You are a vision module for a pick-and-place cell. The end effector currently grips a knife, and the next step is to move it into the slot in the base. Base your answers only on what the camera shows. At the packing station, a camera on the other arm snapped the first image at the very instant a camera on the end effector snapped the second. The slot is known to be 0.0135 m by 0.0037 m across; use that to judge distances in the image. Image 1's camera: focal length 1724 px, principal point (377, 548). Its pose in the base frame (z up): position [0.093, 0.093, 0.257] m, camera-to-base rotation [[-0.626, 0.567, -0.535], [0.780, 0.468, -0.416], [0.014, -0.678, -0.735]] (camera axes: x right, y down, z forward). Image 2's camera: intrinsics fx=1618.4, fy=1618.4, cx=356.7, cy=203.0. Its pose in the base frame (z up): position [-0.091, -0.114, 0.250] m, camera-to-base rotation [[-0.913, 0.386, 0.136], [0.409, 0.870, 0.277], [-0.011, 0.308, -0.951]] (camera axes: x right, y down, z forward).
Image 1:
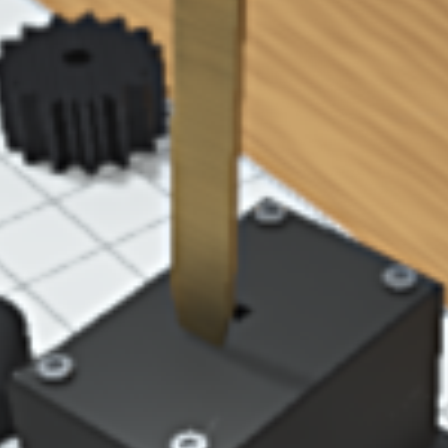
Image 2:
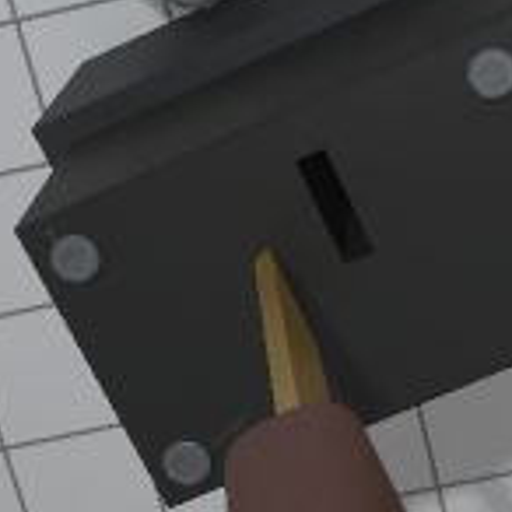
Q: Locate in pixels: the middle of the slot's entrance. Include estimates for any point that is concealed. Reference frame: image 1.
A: (214, 299)

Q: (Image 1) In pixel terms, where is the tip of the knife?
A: (201, 336)

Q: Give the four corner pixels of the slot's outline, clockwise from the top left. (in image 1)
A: (175, 288), (191, 277), (253, 310), (238, 322)

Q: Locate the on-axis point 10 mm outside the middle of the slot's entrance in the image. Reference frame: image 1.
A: (210, 250)

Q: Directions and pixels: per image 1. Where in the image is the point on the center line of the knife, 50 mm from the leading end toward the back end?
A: (208, 38)

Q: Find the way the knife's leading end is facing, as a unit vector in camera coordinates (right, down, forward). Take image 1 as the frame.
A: [-0.09, 0.75, 0.66]

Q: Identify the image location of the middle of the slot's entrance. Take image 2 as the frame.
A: (335, 207)

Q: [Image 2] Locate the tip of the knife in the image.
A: (282, 284)

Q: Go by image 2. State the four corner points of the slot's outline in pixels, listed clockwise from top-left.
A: (294, 161), (324, 147), (375, 252), (345, 264)

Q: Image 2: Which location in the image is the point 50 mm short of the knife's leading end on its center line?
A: (316, 461)

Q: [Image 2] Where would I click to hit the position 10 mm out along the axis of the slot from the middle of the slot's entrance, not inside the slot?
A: (332, 236)

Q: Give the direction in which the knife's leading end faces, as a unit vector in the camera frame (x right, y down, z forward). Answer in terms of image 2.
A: [-0.10, -0.25, 0.96]

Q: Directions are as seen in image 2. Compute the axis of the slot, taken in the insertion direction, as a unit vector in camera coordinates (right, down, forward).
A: [0.01, -0.31, 0.95]

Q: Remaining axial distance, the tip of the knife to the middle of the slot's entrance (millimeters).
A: 1.3 mm

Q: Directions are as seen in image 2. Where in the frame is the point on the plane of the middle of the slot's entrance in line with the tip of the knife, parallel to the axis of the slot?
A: (282, 280)

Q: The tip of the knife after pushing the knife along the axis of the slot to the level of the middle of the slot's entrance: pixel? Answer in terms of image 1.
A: (201, 342)

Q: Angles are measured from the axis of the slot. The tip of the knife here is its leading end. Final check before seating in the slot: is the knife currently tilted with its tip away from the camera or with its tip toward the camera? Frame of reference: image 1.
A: It is tilted with its tip 6° toward the camera.

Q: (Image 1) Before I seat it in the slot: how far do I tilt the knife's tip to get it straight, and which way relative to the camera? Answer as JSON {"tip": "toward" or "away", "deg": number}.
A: {"tip": "away", "deg": 6}

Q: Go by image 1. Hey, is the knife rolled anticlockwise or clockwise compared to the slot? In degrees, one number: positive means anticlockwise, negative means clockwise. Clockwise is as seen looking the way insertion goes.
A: 0

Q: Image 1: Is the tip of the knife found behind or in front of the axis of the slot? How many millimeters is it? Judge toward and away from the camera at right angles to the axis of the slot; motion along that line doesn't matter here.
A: in front, 10.4 mm

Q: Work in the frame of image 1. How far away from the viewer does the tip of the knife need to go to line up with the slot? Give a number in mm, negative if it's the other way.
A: 10.4

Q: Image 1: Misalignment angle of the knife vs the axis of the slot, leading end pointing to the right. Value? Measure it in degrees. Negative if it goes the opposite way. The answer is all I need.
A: -5

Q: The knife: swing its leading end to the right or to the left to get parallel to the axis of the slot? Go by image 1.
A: right
